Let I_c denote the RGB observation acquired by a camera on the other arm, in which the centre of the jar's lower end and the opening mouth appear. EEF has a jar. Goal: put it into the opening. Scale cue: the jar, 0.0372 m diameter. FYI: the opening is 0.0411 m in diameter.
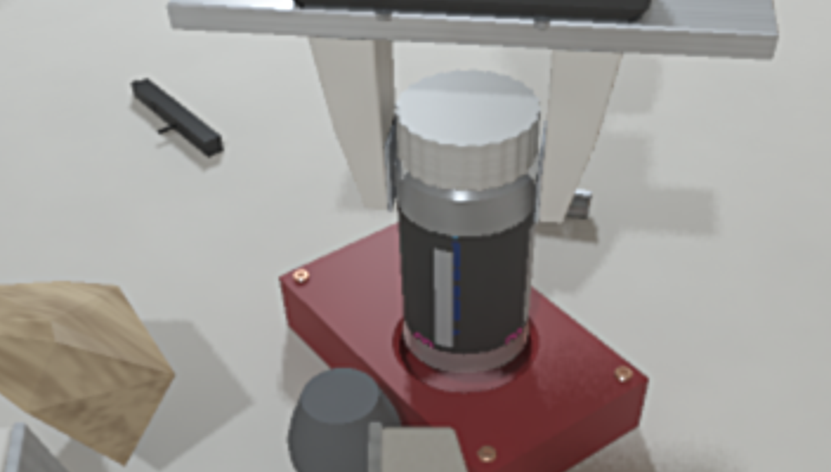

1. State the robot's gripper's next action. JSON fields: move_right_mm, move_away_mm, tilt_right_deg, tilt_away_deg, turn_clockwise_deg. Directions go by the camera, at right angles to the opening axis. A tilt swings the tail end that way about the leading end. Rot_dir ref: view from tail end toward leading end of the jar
{"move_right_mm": 0.0, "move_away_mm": 0.0, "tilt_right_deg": 0, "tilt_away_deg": 0, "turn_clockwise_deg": 0}
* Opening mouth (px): (465, 339)
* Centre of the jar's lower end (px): (465, 334)
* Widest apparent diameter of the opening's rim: 134 px
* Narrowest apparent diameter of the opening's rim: 91 px
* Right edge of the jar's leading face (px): (520, 335)
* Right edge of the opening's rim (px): (532, 340)
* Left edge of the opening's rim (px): (398, 339)
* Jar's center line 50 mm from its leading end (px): (467, 191)
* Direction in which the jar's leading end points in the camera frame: [0.02, 0.63, 0.78]
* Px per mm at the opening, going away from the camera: 2.2
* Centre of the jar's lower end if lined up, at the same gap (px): (465, 334)
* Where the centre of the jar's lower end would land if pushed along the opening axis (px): (465, 339)
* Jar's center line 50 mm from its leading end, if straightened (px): (467, 191)
